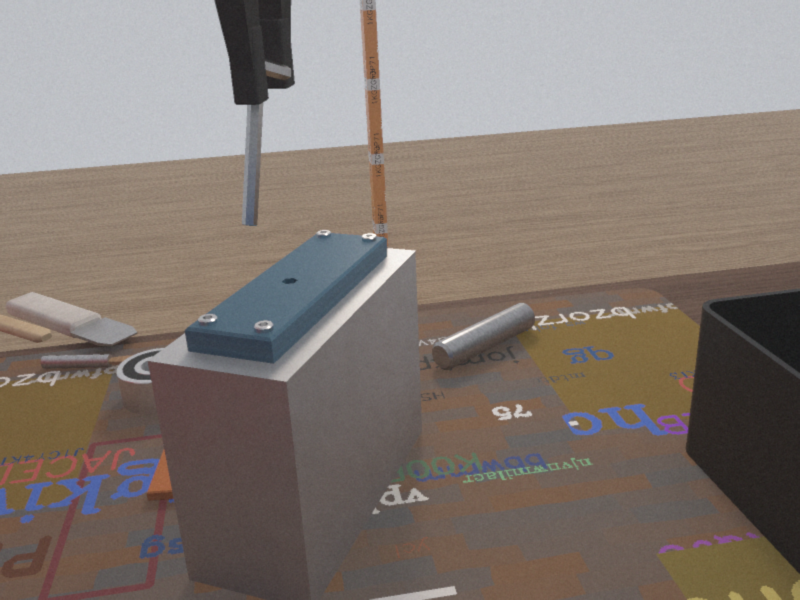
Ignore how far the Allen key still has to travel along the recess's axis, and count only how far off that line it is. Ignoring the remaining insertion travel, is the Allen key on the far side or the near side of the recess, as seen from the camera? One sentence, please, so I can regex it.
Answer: It is on the near side.

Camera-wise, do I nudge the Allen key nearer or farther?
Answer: farther

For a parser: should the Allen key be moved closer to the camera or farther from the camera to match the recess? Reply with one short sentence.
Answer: It should be moved farther from the camera.

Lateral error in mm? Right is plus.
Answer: -11.6 mm

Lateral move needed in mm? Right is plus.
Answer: 11.6 mm

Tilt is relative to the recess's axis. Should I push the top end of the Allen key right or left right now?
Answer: Left

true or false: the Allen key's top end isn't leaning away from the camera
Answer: false

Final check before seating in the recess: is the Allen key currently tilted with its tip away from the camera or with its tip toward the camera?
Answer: It is tilted with its tip 13° toward the camera.
